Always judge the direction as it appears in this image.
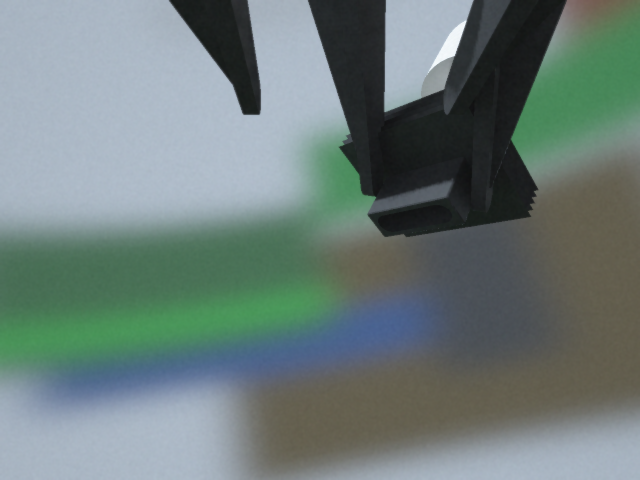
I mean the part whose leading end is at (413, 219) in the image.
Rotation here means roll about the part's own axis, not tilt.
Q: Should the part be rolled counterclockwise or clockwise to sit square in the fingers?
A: Clockwise

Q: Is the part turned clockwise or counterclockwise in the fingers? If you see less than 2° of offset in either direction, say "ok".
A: Counterclockwise
